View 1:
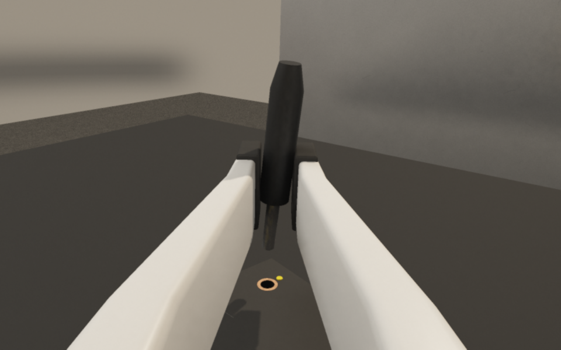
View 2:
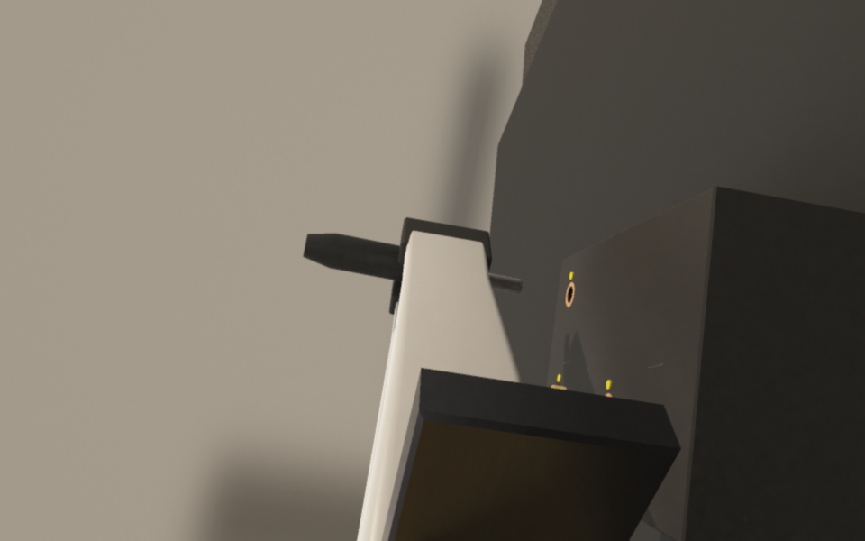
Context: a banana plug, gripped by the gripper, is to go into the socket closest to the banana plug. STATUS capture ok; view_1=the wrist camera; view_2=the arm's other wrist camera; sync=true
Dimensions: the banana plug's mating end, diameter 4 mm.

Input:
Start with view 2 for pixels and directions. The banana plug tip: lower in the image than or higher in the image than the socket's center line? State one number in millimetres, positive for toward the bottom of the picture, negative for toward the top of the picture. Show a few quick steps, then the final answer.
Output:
Tip at (520, 286), socket at (570, 294)
Gap along the axis ≈ 13.8 mm
Pushed straight in, it lands at (570, 294)
Its miss has a component of 0.3 px toward the bottom of the picture
Scale that way ≈ 3.67 px/mm
Offset = 0.3 / 3.67 = 0.1 mm
=> 0.1
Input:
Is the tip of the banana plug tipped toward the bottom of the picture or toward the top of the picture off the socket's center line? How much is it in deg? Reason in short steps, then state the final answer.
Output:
Tip at (520, 286)
50 mm back along its center line: (337, 251)
If it were straight, that would be at (337, 256)
The difference has a component of 4.8 px toward the top of the picture
At about 3.84 px/mm, that's 4.8 / 3.84 = 1.2 mm
Its back end leans asin(1.2 / 50) = 1° that way, so its tip points toward the bottom of the picture
=> 1 degree down
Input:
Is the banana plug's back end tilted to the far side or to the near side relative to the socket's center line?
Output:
Near side
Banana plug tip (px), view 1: (268, 247)
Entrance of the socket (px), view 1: (267, 284)
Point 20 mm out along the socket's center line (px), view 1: (268, 230)
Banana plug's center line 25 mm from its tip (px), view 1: (276, 177)
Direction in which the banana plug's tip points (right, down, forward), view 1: [-0.11, 0.90, 0.42]
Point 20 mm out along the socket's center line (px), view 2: (498, 282)
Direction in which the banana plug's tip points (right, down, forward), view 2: [0.96, 0.18, 0.19]
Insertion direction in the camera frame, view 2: [0.98, 0.16, 0.08]
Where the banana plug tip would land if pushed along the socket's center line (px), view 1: (267, 284)
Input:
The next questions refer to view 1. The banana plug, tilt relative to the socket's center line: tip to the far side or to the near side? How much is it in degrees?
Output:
5 degrees to the far side
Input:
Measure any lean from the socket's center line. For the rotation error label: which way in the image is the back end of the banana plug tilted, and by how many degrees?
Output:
Right, 5°
